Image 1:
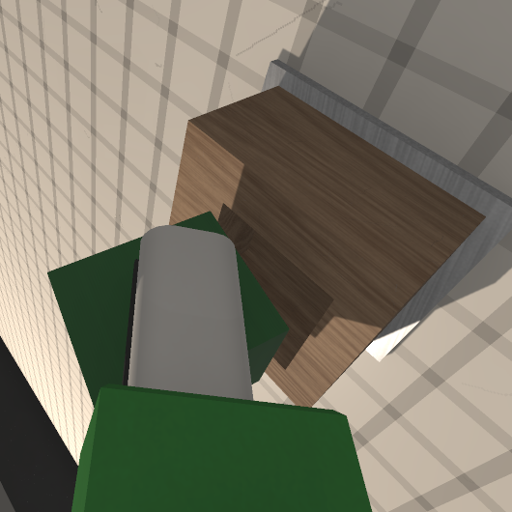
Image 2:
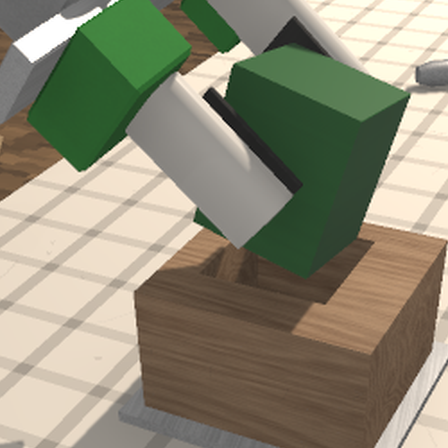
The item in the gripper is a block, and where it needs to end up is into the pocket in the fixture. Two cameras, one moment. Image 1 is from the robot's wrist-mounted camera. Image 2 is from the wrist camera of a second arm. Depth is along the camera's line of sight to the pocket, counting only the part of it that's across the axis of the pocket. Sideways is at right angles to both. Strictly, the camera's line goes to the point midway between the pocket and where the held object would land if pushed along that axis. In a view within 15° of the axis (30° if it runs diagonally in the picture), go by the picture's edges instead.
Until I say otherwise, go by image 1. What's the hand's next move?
Tilt the block's rear end 10.6° toward the bottom of the picture and 11.5° toward the viewer, pivoting on its leading end. Twist it 2.4° anticlockwise, as seen from its rear end. Shift the block 6 mm away from the viewer. Then push it straight in.
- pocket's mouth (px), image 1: [255, 288]
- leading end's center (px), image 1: [235, 298]
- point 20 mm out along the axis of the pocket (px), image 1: [203, 327]
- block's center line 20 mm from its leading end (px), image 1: [165, 330]
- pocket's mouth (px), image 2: [289, 257]
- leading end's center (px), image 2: [277, 230]
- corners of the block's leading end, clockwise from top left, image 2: [192, 222], [252, 187], [356, 238], [306, 279]
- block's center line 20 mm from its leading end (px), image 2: [299, 160]
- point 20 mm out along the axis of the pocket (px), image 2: [290, 189]
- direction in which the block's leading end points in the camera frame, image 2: [-0.25, 0.74, 0.62]
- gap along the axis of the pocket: 11 mm
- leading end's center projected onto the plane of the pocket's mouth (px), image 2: [277, 266]
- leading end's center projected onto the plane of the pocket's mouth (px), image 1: [263, 278]
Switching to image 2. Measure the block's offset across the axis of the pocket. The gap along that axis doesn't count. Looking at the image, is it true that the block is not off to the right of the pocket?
Yes
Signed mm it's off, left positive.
3 mm
